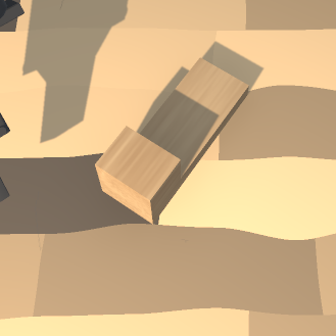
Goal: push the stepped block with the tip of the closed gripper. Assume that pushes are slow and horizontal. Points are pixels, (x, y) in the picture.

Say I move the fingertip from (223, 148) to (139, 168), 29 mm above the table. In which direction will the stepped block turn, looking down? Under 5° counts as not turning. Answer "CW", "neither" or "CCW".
CW
